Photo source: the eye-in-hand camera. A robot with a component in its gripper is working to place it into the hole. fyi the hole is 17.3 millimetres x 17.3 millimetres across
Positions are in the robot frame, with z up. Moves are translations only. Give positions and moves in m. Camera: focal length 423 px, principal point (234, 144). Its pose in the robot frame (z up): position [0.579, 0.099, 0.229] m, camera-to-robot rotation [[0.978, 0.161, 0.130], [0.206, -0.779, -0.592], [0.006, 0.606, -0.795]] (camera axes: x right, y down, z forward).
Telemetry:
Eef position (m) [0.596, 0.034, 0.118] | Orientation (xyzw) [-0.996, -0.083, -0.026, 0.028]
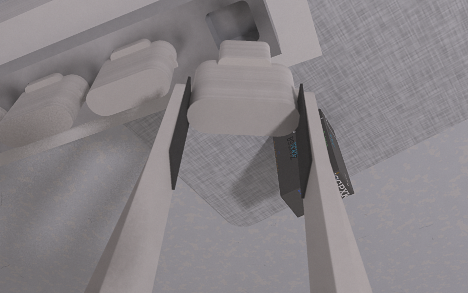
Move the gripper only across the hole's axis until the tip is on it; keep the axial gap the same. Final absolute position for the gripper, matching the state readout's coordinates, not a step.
[0.591, 0.038, 0.118]
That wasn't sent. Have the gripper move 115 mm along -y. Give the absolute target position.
[0.596, -0.081, 0.118]
